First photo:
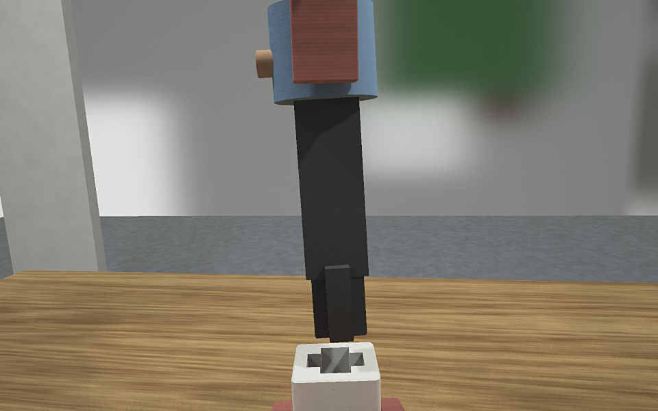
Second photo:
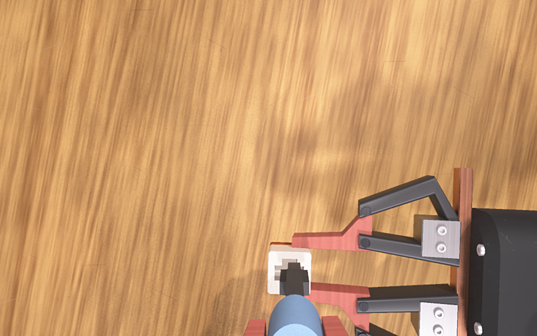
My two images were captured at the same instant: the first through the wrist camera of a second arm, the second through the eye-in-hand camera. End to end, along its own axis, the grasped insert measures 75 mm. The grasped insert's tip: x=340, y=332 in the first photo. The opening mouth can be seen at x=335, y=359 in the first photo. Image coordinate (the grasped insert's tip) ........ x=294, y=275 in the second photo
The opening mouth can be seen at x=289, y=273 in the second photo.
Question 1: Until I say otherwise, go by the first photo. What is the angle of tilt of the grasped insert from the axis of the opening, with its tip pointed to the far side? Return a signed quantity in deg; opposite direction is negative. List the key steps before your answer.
If it were straight, the grasped insert would be seen about 68° from end-on
It's seen about 69° from end-on
Its back end leans 69 - 68 = 1° to the far side, so its tip points to the near side
So: -1

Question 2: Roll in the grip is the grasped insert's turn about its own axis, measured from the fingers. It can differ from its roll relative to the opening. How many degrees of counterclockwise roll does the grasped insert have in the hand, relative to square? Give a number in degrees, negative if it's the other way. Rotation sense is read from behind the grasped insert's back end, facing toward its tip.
-4

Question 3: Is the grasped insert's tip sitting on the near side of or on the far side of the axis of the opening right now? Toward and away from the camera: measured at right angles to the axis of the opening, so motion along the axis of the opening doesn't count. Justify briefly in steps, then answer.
The first photo: tip at x=340, y=332, opening at x=335, y=359
The second photo: tip at x=294, y=275, opening at x=289, y=273
Let g be the gap along the axis, d the offset away from the first photo's camera, and s the offset to the right in the first photo
s ≈ 1.5 mm
In the first photo it looks 6.1 mm out along the axis: 0.9 g + 0.43 d = 6.1
In the second photo it looks 2.2 mm across the axis (right is positive): -1.0 d + 0.09 s = 2.2
Solving: g = 7.8 mm, d = -2.1 mm
So: near side

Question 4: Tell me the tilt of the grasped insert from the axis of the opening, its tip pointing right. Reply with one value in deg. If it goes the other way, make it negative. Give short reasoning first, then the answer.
Tip at x=340, y=332
50 mm back along its center line: x=327, y=122
If it were straight, that would be at x=333, y=121
The difference has a component of 6.5 px left
At about 4.39 px/mm, that's 6.5 / 4.39 = 1.5 mm
Its back end leans asin(1.5 / 50) = 2° that way, so its tip points right
So: 2

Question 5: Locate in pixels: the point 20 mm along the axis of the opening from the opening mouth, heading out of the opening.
x=332, y=280

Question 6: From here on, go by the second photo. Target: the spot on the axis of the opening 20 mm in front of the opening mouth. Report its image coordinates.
x=289, y=287

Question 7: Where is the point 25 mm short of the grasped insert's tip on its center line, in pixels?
x=294, y=295

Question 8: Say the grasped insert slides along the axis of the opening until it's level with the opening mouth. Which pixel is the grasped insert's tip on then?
x=293, y=270

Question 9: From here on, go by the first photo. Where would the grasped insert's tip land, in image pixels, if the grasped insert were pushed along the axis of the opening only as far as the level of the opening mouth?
x=341, y=363
